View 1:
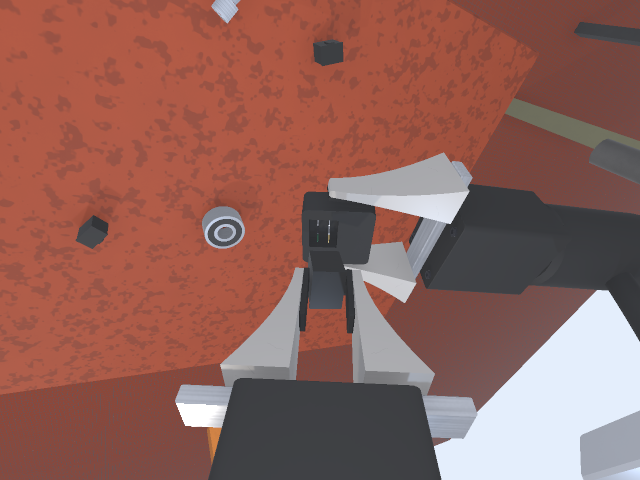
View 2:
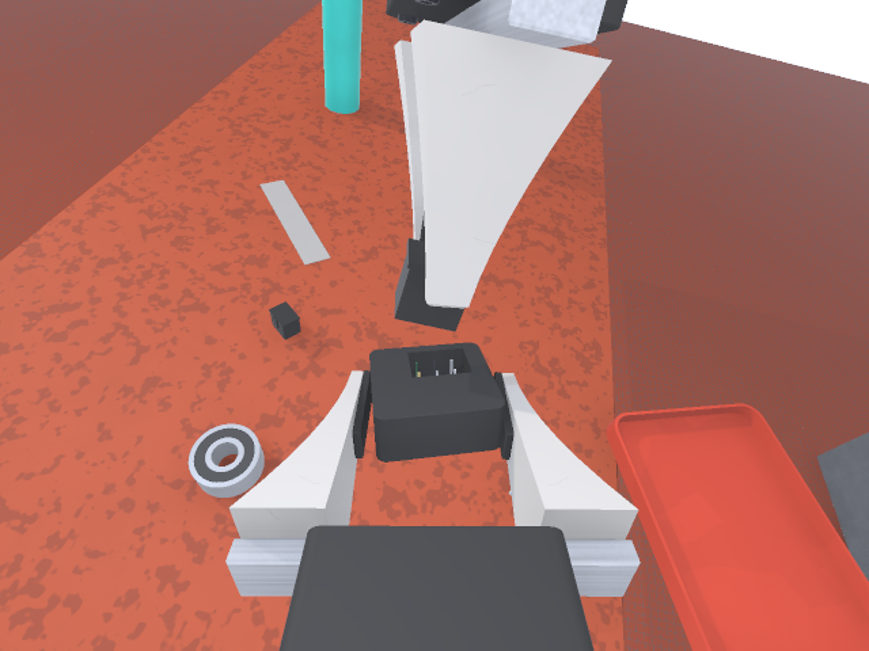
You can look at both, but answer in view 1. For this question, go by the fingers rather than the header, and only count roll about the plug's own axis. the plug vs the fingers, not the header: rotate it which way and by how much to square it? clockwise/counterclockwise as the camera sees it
counterclockwise, 4°
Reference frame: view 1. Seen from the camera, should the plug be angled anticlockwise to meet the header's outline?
Yes
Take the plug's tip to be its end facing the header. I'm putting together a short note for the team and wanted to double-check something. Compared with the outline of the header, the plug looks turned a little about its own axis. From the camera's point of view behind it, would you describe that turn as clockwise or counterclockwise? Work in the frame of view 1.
Clockwise
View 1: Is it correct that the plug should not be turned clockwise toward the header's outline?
Yes
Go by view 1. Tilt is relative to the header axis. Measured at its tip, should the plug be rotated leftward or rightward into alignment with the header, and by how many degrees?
Rightward, 9°
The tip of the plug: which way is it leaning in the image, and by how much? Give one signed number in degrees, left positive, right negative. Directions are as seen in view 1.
9°
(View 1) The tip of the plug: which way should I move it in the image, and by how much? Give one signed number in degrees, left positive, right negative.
-9°
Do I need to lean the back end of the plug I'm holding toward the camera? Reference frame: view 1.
No.
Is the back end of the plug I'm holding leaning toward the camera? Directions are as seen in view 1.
Yes.
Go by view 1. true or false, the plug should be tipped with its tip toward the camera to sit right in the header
true
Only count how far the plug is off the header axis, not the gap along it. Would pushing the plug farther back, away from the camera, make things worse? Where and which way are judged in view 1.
Yes
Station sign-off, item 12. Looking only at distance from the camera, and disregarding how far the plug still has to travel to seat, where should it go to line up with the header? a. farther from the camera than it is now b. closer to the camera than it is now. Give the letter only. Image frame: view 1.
b
